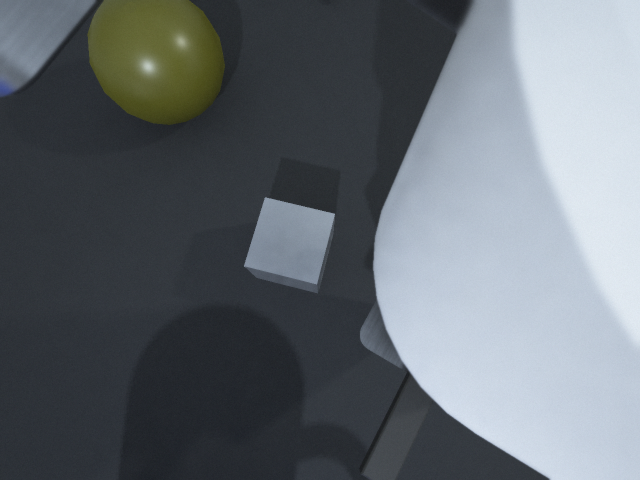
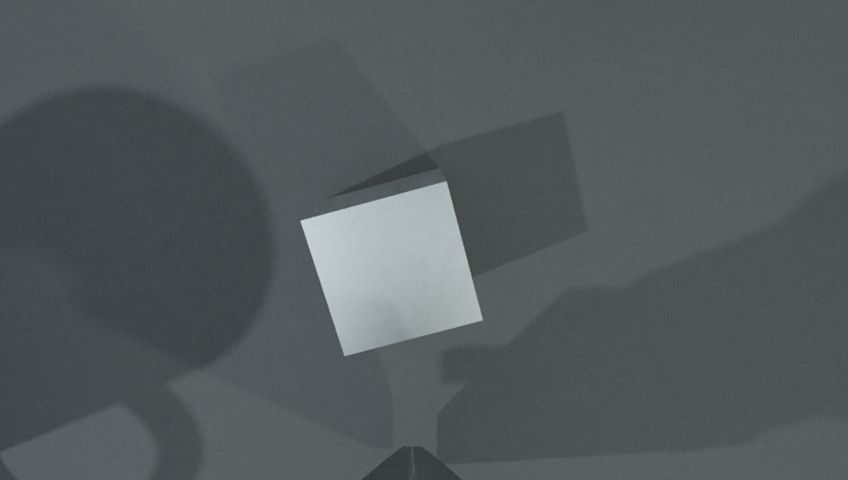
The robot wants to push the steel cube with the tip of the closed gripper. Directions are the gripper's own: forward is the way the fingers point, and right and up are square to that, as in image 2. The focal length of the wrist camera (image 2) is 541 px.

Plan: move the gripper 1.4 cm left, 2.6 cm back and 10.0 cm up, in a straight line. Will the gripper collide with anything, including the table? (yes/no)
yes
